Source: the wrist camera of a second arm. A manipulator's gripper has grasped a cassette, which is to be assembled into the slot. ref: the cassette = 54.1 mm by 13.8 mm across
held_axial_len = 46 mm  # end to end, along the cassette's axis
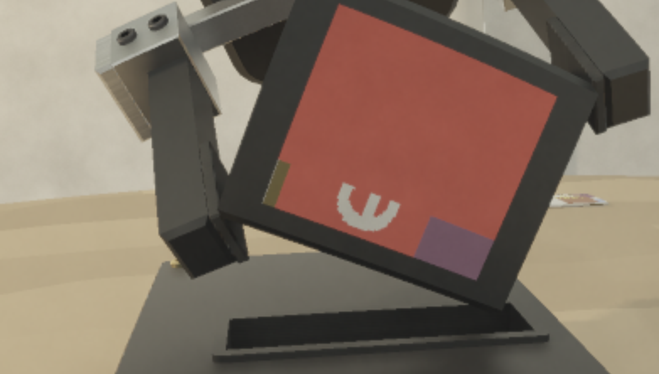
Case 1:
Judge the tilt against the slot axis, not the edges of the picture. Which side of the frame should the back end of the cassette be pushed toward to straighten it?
Left
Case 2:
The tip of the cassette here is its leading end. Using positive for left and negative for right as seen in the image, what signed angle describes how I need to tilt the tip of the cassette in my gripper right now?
-23°
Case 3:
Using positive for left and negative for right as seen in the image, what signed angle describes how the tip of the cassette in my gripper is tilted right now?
23°
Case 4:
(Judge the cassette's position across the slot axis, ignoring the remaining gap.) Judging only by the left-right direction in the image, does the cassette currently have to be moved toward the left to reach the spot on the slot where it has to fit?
No
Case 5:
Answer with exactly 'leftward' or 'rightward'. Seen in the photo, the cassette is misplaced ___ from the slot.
leftward
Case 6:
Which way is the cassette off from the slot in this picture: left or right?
left
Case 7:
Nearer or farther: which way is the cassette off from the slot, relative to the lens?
Farther
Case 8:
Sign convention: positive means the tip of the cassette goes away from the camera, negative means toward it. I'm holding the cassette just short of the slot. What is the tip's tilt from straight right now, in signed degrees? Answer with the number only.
-3
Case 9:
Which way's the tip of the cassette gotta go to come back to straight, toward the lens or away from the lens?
Away
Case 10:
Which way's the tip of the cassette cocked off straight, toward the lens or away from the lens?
Toward
